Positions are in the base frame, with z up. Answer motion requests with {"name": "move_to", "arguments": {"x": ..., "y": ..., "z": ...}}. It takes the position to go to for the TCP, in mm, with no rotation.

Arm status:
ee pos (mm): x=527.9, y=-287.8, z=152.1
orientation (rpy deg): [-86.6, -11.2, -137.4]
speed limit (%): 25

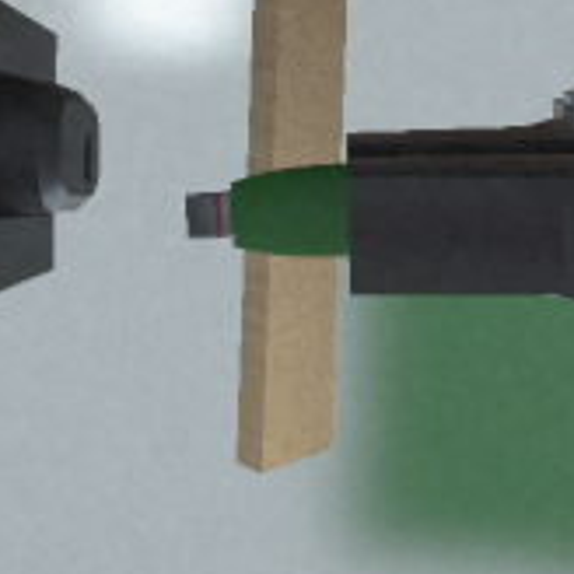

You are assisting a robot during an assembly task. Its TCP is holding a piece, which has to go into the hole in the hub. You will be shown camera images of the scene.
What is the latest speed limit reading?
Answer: 25%

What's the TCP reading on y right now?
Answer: -287.8
